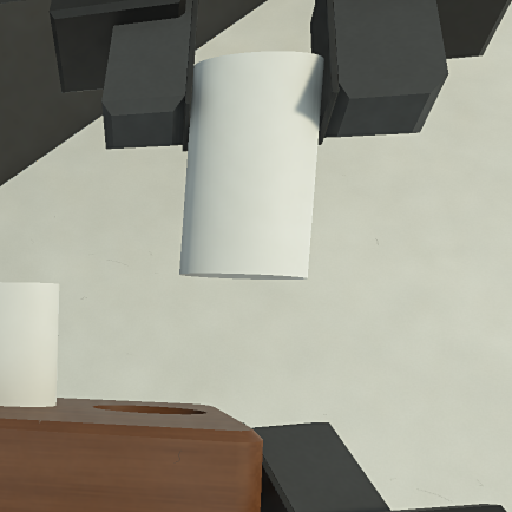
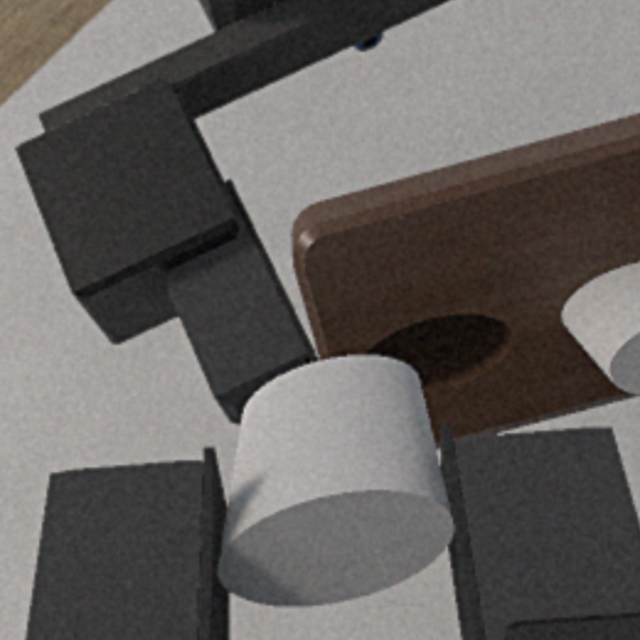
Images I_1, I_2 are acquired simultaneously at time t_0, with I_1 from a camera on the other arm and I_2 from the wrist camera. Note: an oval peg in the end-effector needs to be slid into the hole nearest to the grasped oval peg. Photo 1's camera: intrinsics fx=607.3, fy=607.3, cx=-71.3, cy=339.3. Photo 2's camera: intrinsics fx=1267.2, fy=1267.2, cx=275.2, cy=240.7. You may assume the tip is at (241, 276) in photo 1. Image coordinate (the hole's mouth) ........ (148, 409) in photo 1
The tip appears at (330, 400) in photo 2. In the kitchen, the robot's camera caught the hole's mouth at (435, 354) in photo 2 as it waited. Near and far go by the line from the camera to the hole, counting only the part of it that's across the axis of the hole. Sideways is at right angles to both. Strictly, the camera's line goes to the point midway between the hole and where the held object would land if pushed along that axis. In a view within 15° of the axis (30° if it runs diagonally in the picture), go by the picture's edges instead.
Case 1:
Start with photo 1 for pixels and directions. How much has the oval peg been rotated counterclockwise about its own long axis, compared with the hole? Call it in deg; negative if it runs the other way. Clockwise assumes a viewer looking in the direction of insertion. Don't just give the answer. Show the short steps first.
Across its tip, its midline runs from (180, 274) to (305, 278)
Matched to the hole, that would run from (180, 274) to (304, 278)
So it's rolled about 0°
Answer: 0
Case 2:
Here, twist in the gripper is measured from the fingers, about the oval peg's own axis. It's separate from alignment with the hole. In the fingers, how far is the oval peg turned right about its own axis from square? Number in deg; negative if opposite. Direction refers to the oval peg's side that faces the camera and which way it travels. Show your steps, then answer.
Across its tip, its midline runs from (180, 274) to (305, 278)
Square in the fingers, that would run from (179, 275) to (307, 278)
So it's rolled about 10° right
Answer: 10
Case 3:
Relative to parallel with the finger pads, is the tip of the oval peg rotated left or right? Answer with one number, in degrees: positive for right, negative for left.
0
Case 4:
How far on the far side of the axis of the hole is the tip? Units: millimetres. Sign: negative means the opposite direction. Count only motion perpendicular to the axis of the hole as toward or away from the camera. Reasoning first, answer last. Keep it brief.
Photo 1: tip at (241, 276), hole at (148, 409)
Photo 2: tip at (330, 400), hole at (435, 354)
Let g be the gap along the axis, d the offset away from photo 1's camera, and s the offset to the right in photo 1
s ≈ 13.5 mm
In photo 1 it looks 22.1 mm out along the axis: 0.99 g + 0.13 d - 0.01 s = 22.1
In photo 2 it looks 0.2 mm out along the axis: 0.31 g + 0.9 d - 0.32 s = 0.2
Solving: g = 22.8 mm, d = -2.8 mm
Answer: -2.8
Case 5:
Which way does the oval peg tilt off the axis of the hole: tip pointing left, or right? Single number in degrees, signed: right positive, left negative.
-2
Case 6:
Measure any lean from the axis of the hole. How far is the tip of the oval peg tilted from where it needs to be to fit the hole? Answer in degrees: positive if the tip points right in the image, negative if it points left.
-2°
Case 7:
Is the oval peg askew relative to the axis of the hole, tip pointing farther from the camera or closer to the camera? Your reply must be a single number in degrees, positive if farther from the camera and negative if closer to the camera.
-1
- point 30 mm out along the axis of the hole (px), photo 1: (154, 236)
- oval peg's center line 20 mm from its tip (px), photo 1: (250, 150)
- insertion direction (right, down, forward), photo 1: [-0.02, 1.00, 0.04]
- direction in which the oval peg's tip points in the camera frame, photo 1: [-0.06, 1.00, 0.03]
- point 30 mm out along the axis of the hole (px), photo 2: (473, 441)
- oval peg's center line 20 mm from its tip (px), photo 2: (332, 478)
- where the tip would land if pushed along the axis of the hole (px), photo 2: (322, 340)
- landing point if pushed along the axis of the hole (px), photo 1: (236, 418)
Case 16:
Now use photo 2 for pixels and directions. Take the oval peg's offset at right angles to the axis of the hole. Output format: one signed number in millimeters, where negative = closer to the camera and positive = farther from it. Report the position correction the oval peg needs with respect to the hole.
5.5
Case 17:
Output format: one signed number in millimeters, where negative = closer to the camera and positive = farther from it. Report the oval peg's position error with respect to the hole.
-5.5
